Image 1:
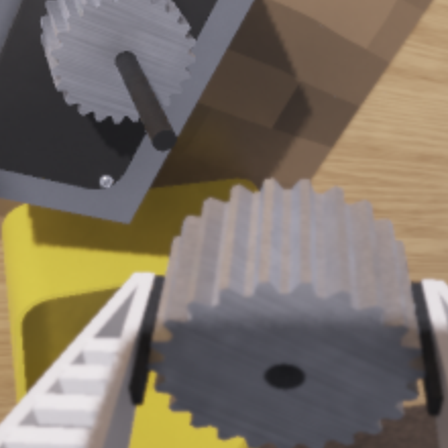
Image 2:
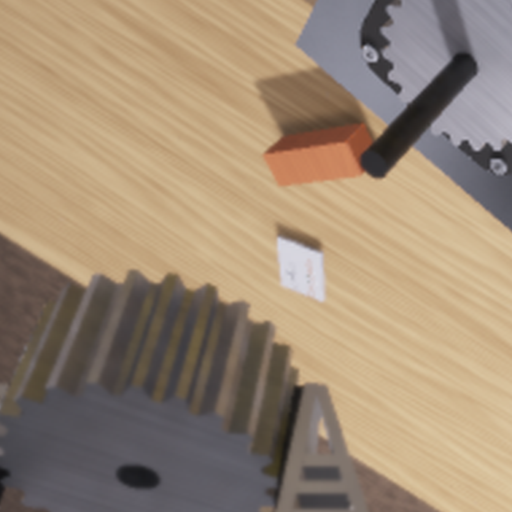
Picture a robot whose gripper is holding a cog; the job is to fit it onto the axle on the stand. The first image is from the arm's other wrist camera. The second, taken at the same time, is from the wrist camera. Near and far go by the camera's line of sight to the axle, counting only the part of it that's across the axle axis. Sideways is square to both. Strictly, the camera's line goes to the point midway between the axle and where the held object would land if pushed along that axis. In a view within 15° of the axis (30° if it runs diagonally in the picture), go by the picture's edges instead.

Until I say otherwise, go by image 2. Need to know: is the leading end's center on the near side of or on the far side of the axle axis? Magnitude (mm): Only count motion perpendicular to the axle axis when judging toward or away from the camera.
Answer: Far side, 9.6 mm

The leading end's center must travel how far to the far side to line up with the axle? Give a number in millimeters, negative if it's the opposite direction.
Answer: -9.6

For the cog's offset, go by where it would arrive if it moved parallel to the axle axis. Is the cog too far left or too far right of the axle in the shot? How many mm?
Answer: Left, 1.9 mm

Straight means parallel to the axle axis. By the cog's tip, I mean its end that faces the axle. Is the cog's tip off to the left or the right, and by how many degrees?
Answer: The left, 19°

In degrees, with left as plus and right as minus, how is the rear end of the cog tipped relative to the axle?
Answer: -19°

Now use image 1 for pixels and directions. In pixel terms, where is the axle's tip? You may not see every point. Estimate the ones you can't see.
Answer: (164, 140)

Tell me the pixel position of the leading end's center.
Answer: (287, 270)

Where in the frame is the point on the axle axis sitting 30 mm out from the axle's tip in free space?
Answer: (205, 225)

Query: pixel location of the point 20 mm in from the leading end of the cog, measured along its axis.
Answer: (285, 371)

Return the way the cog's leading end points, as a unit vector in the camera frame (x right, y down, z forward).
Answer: [0.05, -0.60, 0.80]

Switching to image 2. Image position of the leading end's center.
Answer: (171, 366)

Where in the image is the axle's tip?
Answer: (373, 165)

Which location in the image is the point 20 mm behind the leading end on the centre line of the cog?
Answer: (139, 472)

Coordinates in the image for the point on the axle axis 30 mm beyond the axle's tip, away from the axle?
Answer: (284, 262)

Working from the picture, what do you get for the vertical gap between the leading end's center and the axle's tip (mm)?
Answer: 52.3 mm

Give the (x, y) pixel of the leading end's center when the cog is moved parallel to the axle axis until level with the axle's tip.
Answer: (341, 184)

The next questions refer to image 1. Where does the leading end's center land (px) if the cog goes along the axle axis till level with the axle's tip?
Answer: (194, 110)

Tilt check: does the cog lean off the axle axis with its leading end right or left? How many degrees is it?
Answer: Right, 23°

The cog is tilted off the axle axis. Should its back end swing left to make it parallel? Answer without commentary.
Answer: No

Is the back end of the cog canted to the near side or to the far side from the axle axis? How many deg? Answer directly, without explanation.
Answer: Near side, 9°
